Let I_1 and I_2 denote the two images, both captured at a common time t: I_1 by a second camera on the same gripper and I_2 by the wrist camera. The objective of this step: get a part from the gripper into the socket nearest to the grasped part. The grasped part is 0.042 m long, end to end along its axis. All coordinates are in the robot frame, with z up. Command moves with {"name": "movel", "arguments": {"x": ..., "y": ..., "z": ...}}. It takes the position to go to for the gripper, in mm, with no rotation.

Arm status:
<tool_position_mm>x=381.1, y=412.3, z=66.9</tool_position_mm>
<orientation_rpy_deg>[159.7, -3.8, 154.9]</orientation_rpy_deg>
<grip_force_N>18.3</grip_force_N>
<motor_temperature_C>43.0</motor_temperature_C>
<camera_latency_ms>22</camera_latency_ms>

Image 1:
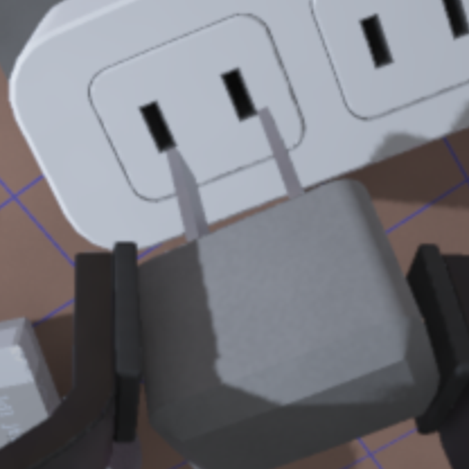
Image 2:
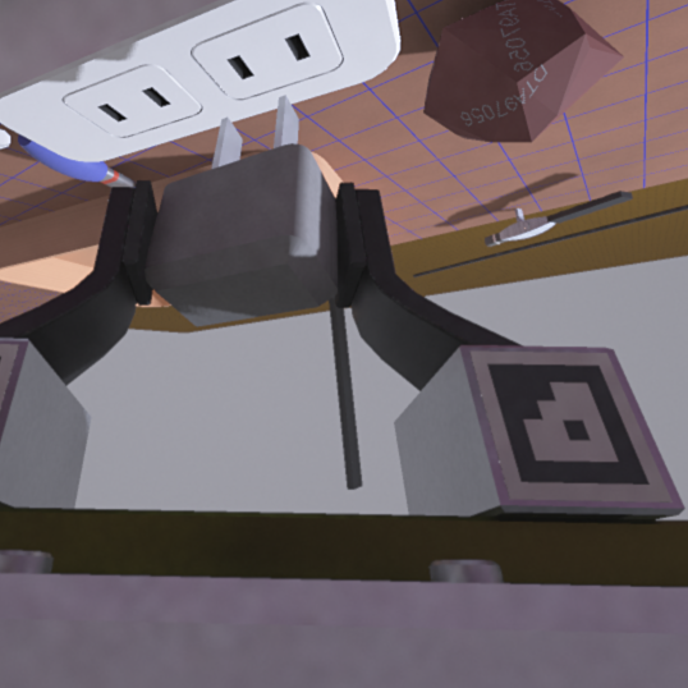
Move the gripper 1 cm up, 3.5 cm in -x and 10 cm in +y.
{"name": "movel", "arguments": {"x": 346.1, "y": 512.3, "z": 76.9}}
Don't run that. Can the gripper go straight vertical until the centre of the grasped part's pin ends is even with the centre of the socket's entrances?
{"name": "movel", "arguments": {"x": 381.1, "y": 412.3, "z": 53.2}}
